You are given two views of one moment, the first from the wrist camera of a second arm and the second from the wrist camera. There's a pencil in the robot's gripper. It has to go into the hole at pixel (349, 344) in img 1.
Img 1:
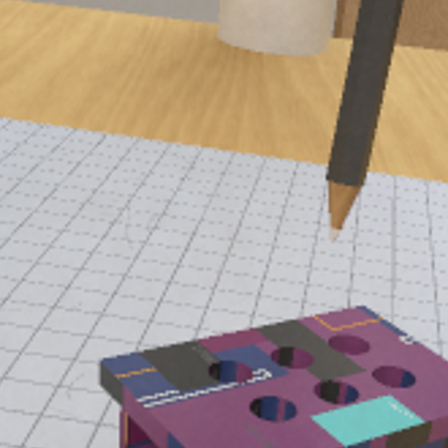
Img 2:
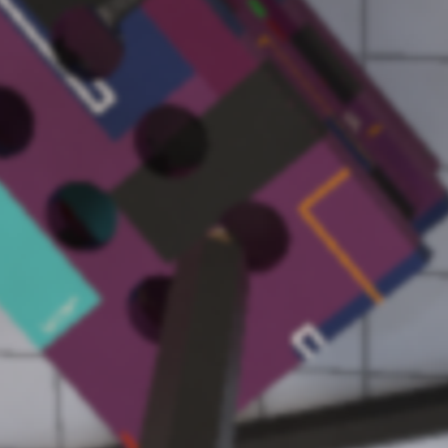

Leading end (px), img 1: x=332, y=242
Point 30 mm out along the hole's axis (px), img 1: x=374, y=197
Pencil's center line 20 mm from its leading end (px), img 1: x=355, y=132
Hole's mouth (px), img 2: x=252, y=237
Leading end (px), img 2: x=219, y=232
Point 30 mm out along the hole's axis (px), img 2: x=185, y=321
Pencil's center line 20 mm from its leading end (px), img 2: x=208, y=303
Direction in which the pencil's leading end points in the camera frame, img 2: [-0.03, -0.35, 0.94]
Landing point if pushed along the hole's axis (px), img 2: x=261, y=183
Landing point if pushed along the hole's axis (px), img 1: x=318, y=337
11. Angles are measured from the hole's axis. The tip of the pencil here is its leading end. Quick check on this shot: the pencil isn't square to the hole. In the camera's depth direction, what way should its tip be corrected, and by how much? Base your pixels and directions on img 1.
Away from the camera, 11°
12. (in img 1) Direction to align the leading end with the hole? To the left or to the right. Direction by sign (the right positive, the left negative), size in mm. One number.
6
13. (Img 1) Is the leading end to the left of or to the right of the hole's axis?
Left
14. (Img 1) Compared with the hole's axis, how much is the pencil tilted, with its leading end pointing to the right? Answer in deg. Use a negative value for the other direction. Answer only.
-3
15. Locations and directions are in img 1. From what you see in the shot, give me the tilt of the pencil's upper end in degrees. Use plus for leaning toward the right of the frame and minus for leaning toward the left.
3°
